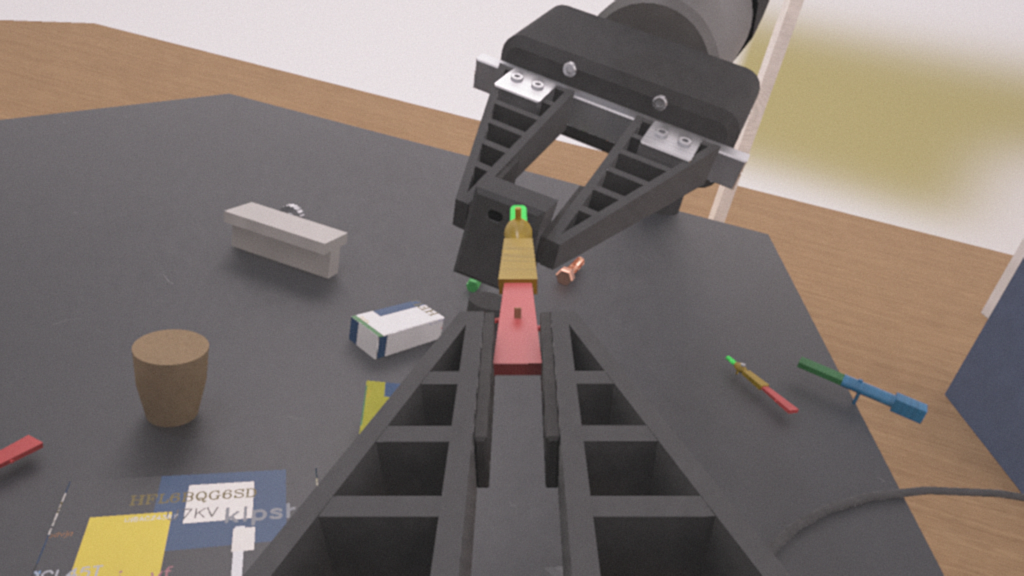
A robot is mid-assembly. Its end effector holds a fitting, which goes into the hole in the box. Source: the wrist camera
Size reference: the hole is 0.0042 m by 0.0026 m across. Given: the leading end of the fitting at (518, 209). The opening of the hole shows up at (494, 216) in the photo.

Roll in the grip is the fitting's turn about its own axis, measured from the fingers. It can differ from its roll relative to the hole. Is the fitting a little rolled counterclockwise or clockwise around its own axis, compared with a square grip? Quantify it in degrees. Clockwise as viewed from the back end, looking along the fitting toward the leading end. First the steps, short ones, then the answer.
Across its leading end, its midline runs from (510, 209) to (526, 209)
Square in the fingers, that would run from (510, 209) to (526, 209)
So it's rolled about 0°
Answer: 0 deg

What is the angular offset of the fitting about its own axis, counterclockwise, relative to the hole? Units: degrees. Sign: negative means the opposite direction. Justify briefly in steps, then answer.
Across its leading end, its midline runs from (510, 209) to (526, 209)
Matched to the hole, that would run from (510, 207) to (526, 211)
So it's rolled about 16° counterclockwise
Answer: 16

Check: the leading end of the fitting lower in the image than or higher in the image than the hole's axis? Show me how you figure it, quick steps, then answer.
Leading end at (518, 209), hole at (494, 216)
Gap along the axis ≈ 8.9 mm
Pushed straight in, it lands at (528, 201)
Its miss has a component of 16.5 px up in the image
Scale that way ≈ 3.86 px/mm
Offset = 16.5 / 3.86 = 4.3 mm
Answer: higher

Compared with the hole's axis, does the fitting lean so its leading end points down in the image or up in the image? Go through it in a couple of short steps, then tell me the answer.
Leading end at (518, 209)
50 mm back along its center line: (517, 330)
If it were straight, that would be at (433, 274)
The difference has a component of 53.6 px down in the image
At about 5.52 px/mm, that's 53.6 / 5.52 = 9.7 mm
Its back end leans asin(9.7 / 50) = 11° that way, so its leading end points up in the image
Answer: up

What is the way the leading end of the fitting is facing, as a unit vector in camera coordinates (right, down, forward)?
[0.01, -0.52, 0.86]

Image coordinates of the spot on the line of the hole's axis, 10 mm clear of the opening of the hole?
(481, 225)

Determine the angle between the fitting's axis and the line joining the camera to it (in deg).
24
